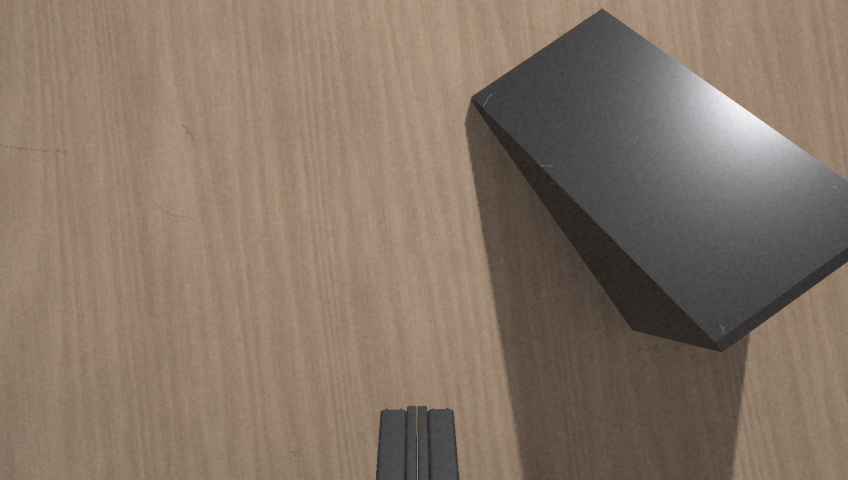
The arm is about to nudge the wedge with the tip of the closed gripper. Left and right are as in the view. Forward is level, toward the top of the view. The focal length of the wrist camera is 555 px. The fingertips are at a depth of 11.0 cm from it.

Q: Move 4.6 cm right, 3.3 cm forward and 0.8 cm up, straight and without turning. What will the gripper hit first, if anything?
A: The wedge

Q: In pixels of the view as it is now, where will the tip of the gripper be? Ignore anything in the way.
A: (656, 262)
